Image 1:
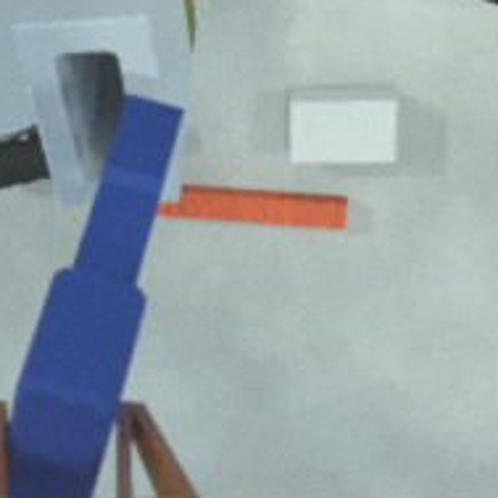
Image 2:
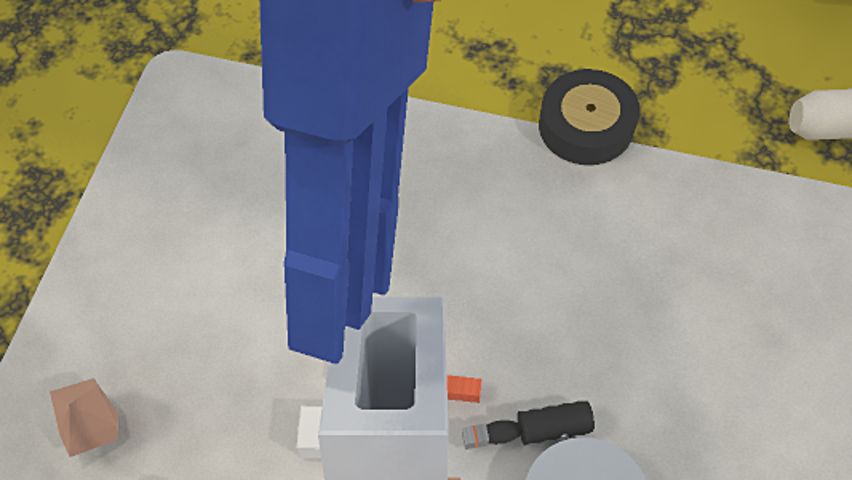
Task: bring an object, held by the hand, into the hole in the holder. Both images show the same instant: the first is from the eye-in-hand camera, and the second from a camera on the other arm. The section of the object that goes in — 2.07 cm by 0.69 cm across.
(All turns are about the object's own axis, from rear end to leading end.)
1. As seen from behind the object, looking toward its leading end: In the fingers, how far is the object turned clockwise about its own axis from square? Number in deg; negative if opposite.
+9
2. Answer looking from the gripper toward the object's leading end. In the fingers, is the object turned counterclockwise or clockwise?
clockwise
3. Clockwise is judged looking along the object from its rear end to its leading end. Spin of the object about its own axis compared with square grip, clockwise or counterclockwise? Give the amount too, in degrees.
clockwise, 9°
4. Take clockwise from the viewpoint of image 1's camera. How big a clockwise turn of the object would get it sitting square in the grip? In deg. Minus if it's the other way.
-9
